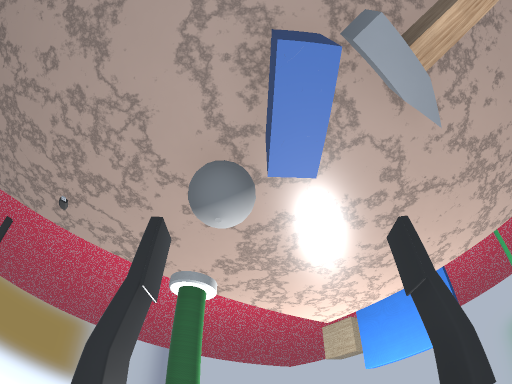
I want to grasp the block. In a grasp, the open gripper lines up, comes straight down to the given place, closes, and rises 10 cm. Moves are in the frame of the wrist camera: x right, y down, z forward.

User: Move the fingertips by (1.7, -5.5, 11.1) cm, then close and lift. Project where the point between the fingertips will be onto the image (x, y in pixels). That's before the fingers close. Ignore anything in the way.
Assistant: (289, 148)

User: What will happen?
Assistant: It's held firmly, and lifts cleanly.

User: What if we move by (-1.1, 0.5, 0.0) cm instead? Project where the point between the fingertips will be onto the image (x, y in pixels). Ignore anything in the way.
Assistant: (259, 241)

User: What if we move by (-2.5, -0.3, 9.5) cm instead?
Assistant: (240, 209)
